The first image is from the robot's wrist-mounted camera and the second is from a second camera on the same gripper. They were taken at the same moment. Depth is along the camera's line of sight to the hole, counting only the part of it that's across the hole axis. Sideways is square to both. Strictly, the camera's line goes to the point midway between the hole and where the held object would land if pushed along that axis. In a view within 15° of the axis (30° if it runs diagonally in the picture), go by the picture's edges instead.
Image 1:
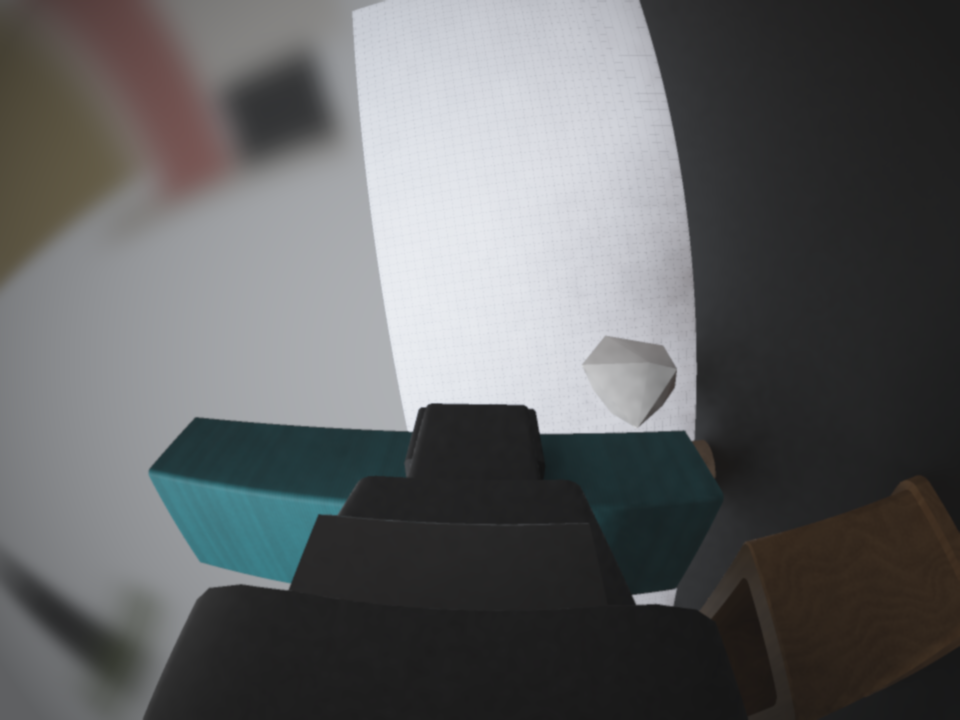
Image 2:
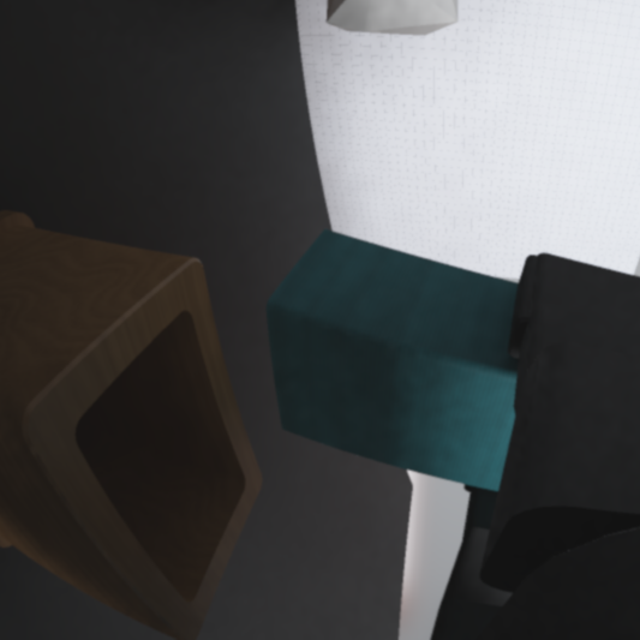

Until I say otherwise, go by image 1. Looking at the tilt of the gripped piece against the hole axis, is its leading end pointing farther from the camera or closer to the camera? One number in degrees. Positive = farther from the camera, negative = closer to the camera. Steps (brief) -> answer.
If it were straight, the gripped piece would be seen about 73° from end-on
It's seen about 63° from end-on
Its rear end leans 73 - 63 = 10° closer to the camera, so its leading end points farther from the camera
Final answer: 10

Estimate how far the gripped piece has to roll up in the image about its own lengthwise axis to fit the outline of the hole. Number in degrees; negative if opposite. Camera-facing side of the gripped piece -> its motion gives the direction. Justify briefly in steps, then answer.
Across its leading end, its midline runs from (665, 480) to (697, 550)
Matched to the hole, that would run from (667, 475) to (695, 554)
So it's rolled about 8° up in the image
Final answer: -8

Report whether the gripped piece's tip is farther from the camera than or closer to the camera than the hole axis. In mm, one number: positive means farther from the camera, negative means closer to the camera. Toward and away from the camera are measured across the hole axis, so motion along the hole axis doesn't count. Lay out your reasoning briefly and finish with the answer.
Image 1: leading end at (681, 512), hole at (730, 662)
Image 2: leading end at (300, 332), hole at (179, 466)
Let g be the gap along the axis, d the offset away from image 1's camera, and s the offset downward in image 1
s ≈ -36.1 mm
In image 1 it looks 4.9 mm out along the axis: 0.93 g + 0.35 d + 0.07 s = 4.9
In image 2 it looks -30.1 mm across the axis (down is positive): -0.82 d + 0.57 s = -30.1
Solving: g = 3.6 mm, d = 11.6 mm
Final answer: 11.6

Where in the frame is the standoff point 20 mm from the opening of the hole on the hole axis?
(634, 682)

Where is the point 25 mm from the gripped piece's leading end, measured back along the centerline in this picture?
(581, 520)

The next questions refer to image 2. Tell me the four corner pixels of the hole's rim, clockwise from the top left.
(189, 304), (247, 483), (191, 607), (69, 430)

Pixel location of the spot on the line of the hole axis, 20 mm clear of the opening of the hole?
(316, 504)

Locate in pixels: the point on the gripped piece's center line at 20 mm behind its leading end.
(402, 364)

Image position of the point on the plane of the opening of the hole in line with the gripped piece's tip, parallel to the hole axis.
(283, 329)

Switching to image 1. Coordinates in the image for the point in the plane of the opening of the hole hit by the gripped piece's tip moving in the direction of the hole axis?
(695, 510)
